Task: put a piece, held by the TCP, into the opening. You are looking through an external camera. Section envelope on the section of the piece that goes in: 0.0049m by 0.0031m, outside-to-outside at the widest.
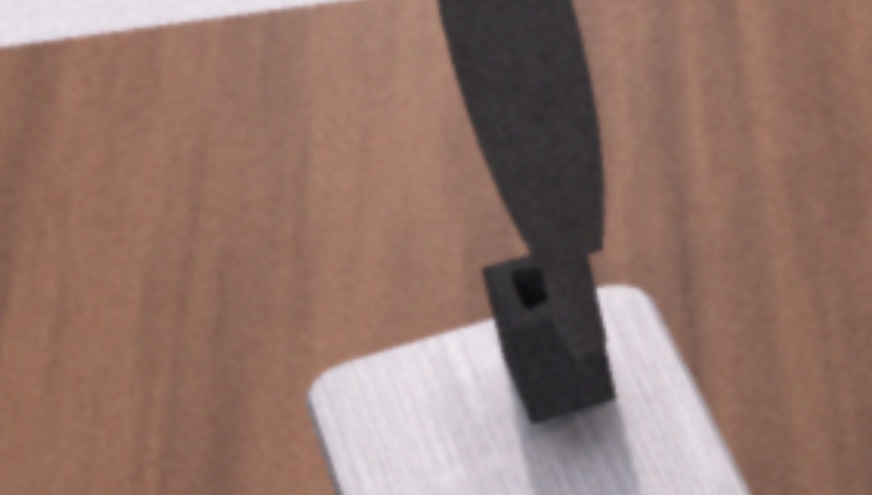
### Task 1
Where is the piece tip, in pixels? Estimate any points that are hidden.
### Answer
(583, 337)
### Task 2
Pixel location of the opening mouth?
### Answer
(538, 284)
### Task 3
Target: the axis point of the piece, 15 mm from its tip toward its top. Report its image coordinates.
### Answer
(544, 171)
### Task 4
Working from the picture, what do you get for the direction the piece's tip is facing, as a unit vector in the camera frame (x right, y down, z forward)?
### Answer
[0.12, 0.71, 0.70]
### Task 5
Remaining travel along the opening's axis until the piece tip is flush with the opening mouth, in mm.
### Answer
0 mm
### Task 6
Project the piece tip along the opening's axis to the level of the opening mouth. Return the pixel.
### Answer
(584, 341)
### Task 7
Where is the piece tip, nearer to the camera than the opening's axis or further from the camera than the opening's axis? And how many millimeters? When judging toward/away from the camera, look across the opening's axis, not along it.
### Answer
8 mm nearer
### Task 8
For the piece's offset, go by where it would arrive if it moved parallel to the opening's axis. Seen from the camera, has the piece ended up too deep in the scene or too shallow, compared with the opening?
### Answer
Too shallow
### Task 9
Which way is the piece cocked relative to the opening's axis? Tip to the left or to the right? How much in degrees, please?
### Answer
1° right
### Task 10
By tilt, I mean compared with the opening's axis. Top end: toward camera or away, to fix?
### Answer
toward
